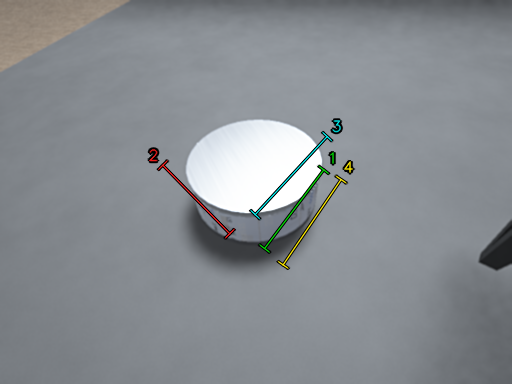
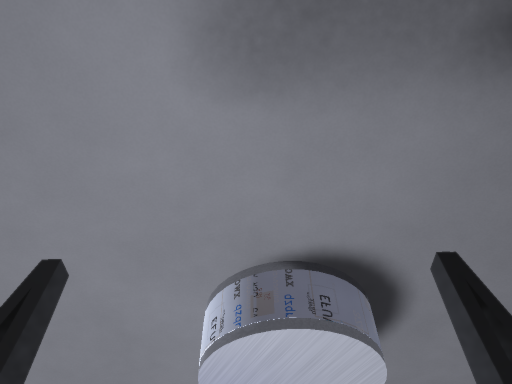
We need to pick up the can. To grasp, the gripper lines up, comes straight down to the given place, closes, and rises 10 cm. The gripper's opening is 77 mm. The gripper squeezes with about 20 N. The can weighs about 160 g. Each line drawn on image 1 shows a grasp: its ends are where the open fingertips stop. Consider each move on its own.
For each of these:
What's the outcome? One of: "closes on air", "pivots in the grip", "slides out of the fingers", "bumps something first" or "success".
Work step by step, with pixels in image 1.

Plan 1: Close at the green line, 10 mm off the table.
Open fingertips: (264, 248) and (323, 169)
Way in: clear.
The fingers overlap it by 25 mm from their tips.
They meet a corner or a slope.
That's too steep for friction to hold.
Answer: slides out of the fingers

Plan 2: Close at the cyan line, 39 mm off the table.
Open fingertips: (255, 214) and (327, 136)
Way in: clear.
Between the pads: nothing. They close 4 mm short of it.
Answer: closes on air
